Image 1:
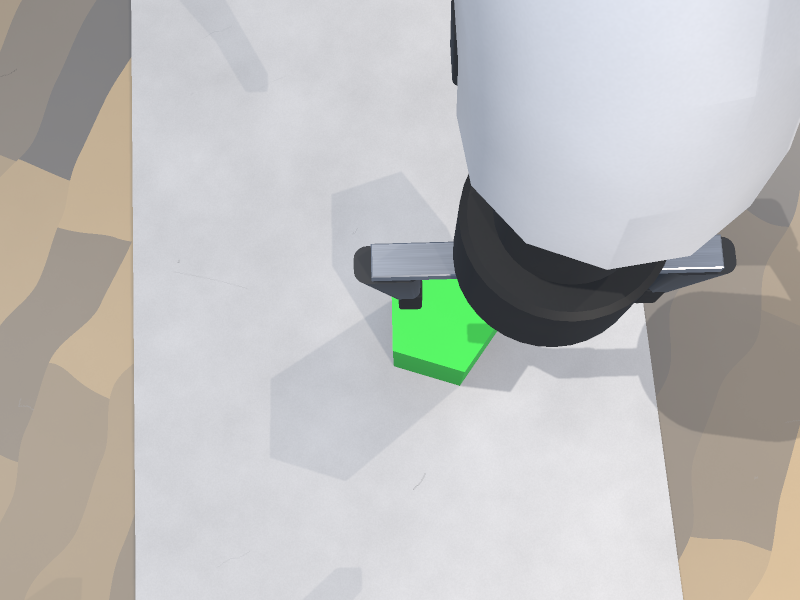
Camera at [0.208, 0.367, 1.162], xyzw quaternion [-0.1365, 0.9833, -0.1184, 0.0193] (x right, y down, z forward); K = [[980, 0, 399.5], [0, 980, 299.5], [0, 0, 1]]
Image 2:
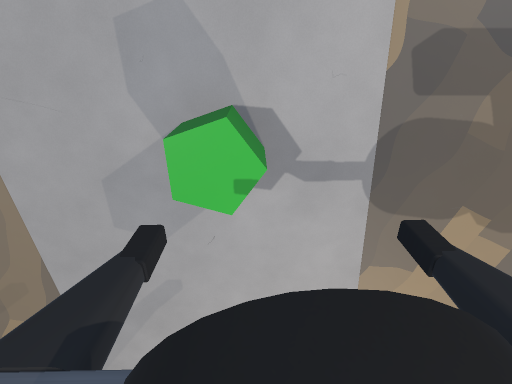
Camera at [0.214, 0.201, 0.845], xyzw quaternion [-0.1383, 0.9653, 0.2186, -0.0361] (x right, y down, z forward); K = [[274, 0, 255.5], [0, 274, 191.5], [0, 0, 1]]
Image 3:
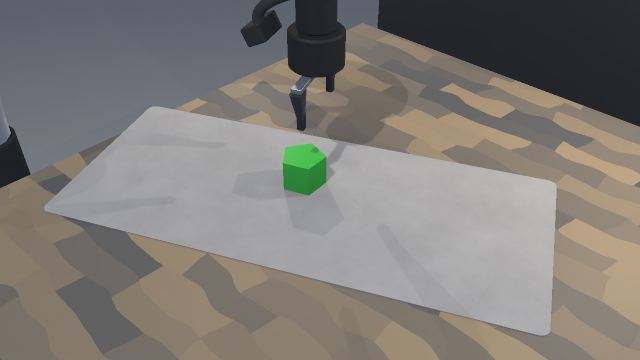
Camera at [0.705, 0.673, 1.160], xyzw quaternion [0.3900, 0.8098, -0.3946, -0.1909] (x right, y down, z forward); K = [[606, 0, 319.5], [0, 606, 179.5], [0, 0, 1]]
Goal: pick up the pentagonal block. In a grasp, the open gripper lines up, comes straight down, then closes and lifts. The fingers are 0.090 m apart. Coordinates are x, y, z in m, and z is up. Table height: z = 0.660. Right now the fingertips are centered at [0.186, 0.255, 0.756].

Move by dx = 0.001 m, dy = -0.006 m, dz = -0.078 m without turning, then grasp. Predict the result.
A finger hits the pentagonal block on the way in.

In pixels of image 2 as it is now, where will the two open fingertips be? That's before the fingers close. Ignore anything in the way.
[200, 156] and [342, 153]

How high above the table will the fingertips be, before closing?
0.018 m

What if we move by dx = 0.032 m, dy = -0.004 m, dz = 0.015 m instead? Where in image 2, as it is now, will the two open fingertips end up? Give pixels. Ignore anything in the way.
[53, 227] and [336, 222]

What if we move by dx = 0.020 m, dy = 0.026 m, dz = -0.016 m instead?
[124, 249] and [316, 246]

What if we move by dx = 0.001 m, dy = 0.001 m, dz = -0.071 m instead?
[196, 169] and [341, 166]
